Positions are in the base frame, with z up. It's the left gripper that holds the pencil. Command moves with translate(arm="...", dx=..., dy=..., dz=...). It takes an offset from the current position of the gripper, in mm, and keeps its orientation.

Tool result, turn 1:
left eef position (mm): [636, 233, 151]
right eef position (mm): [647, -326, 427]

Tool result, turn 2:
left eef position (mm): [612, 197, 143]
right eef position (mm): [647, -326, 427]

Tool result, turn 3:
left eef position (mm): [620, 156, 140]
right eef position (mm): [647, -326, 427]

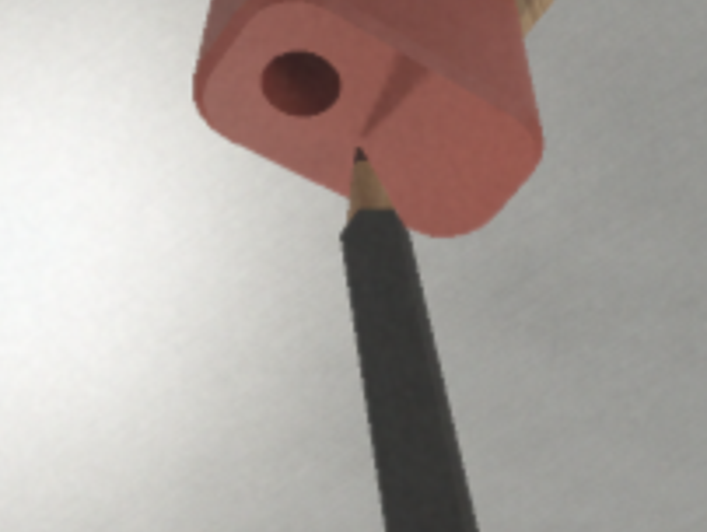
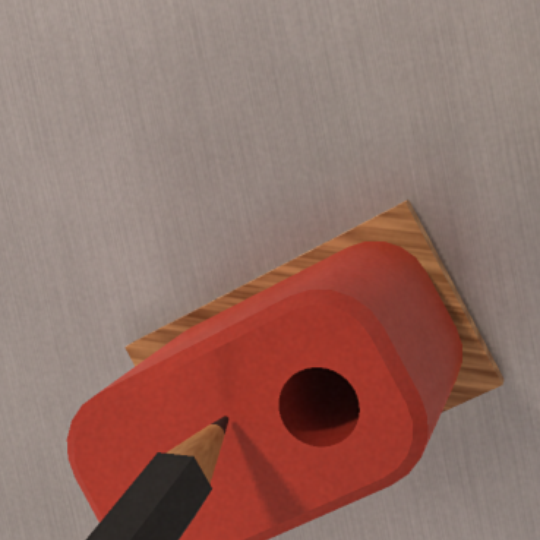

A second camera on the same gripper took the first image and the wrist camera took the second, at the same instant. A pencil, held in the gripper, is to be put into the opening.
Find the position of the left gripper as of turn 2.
[612, 197, 143]

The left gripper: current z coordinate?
140

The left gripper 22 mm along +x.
translate(arm="left", dx=22, dy=0, dz=0)
